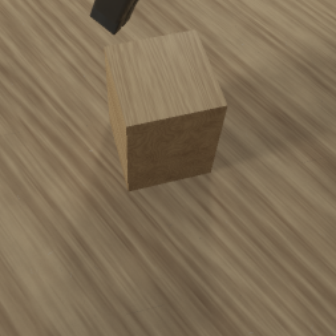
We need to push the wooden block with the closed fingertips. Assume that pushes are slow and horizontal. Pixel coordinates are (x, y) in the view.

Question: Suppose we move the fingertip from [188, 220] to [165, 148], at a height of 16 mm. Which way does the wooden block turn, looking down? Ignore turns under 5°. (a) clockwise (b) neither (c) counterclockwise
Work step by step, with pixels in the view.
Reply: In the view, it goes mostly up.
The center of mass is at [160, 113]. Projected to the push's height, it's at [159, 134].
The push's line passes through the center of mass.
Pushing up, through the center of mass, slides it with almost no turn.
Answer: b
